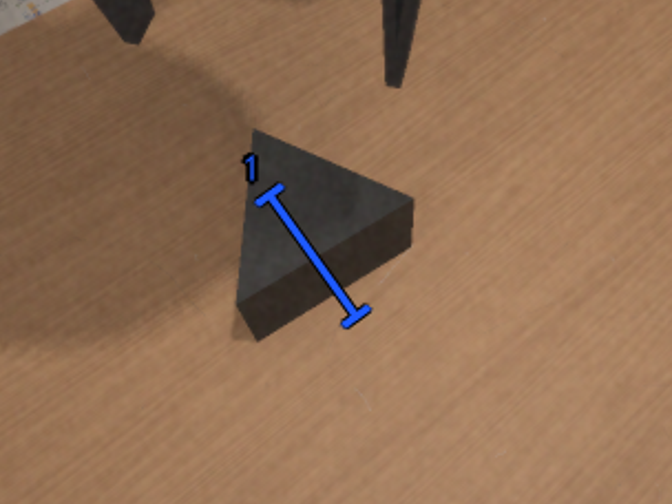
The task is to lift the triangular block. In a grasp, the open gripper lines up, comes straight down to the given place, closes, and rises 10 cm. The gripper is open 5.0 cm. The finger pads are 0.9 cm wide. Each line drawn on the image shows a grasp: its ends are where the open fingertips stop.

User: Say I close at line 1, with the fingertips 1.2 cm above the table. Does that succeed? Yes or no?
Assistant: No
